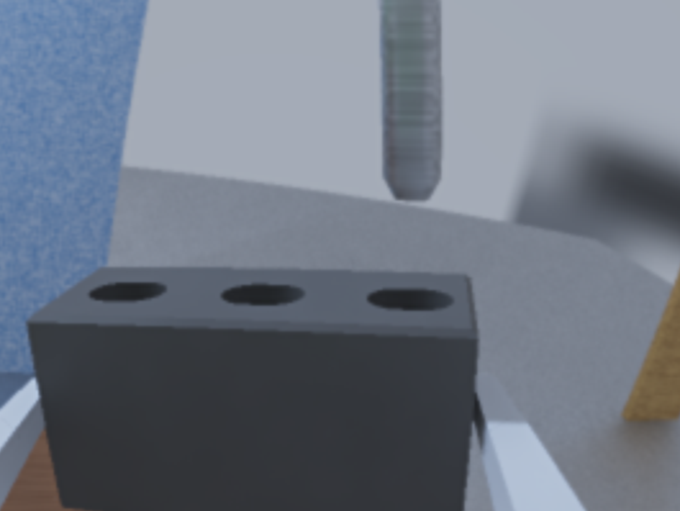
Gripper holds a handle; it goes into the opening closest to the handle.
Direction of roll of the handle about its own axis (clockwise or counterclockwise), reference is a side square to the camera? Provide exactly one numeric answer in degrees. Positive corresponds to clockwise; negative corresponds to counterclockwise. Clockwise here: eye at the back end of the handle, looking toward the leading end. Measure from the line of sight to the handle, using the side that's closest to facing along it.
2

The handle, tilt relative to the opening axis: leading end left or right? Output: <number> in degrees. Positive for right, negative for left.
0
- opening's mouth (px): (410, 299)
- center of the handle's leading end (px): (411, 198)
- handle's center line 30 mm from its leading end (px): (410, 31)
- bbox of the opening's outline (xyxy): [366, 288, 453, 310]
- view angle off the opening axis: 72 deg
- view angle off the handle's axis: 79 deg
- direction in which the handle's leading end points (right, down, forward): [0.04, 0.92, 0.38]
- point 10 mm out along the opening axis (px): (411, 247)

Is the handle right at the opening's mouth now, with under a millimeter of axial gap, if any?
no
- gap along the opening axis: 19.0 mm
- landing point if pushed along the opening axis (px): (410, 299)
